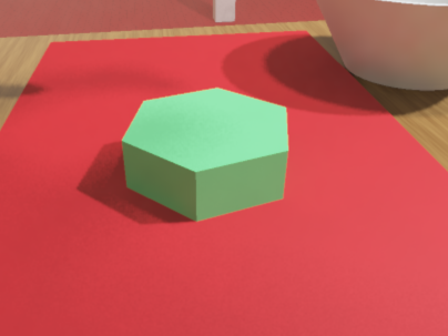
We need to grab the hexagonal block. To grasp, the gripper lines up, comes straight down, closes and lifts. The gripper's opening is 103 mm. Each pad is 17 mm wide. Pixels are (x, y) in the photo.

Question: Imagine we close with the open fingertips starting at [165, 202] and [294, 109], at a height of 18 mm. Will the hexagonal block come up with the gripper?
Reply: Yes
